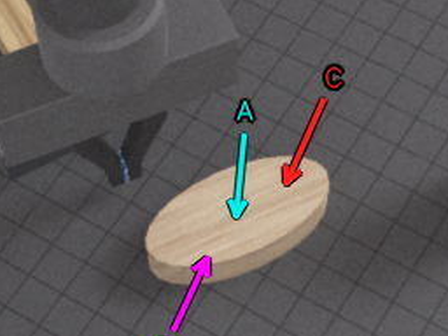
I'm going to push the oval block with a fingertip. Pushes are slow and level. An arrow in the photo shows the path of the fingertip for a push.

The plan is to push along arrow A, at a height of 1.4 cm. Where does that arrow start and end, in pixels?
From [244, 135] to [236, 215]

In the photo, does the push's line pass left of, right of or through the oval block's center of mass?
Through it

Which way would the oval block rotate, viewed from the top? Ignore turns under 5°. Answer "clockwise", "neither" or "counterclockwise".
neither
